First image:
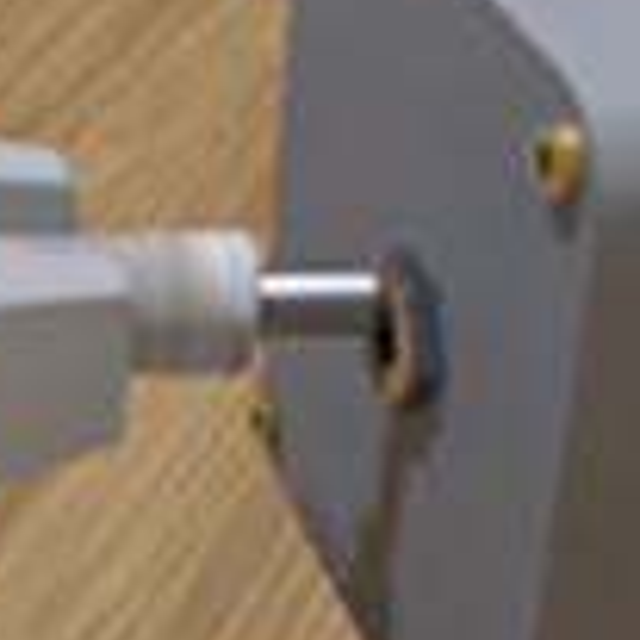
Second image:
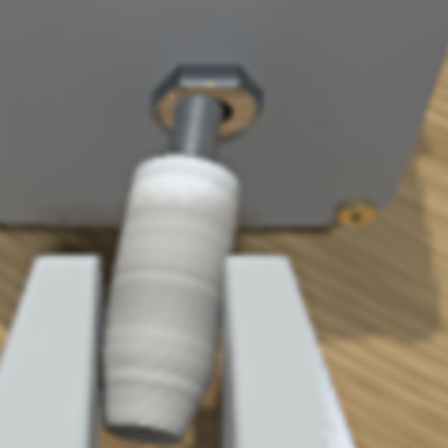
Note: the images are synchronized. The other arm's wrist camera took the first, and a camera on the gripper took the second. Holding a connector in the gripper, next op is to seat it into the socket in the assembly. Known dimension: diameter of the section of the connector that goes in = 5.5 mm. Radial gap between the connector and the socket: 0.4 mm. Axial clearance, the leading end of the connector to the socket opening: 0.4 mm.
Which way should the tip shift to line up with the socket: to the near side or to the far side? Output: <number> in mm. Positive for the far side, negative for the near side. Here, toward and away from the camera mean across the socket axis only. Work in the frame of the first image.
+1
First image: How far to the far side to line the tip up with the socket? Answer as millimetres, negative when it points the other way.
+1
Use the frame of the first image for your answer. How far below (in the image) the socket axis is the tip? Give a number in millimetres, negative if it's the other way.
-3
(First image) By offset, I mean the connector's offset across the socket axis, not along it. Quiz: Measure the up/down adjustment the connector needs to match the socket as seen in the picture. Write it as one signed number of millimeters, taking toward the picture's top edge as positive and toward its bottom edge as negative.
-3 mm
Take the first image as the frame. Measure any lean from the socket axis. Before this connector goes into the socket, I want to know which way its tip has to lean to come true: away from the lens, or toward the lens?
Away from the lens
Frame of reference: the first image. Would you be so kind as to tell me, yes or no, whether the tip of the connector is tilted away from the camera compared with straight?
No
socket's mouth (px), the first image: (384, 334)
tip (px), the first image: (379, 301)
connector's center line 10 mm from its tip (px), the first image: (259, 303)
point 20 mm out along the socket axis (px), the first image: (151, 356)
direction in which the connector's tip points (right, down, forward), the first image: [1.00, -0.01, 0.07]
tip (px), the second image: (200, 103)
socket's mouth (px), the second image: (207, 112)
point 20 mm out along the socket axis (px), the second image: (211, 264)
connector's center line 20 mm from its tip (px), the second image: (174, 256)
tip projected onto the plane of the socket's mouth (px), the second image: (200, 100)
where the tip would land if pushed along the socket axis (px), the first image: (384, 301)
